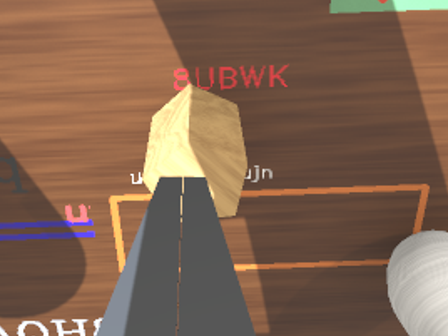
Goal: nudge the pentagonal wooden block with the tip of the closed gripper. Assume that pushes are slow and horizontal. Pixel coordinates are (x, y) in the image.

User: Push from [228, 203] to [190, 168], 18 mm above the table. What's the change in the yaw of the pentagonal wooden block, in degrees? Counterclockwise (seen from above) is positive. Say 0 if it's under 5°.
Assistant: -12
